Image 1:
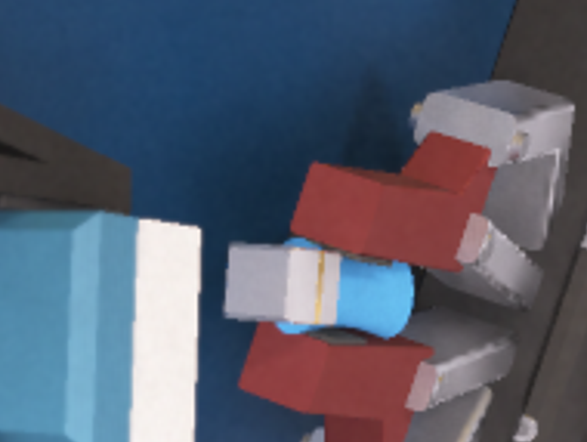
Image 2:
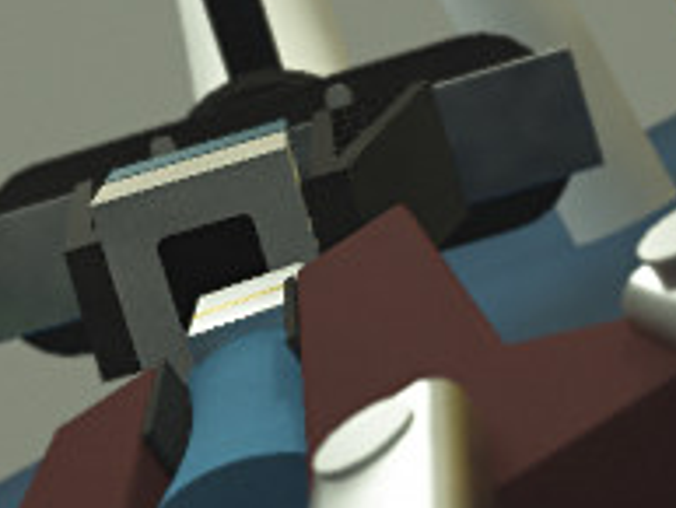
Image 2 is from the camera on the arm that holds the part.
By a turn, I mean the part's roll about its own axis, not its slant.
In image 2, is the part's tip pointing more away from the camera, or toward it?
Away
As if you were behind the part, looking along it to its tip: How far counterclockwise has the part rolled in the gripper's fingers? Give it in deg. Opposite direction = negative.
-14
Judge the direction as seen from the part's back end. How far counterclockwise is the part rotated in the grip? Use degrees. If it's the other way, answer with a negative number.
-14
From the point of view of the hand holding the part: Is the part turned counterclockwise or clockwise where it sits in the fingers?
Clockwise
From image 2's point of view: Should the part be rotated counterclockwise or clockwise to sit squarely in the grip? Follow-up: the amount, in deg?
Counterclockwise, 14 degrees
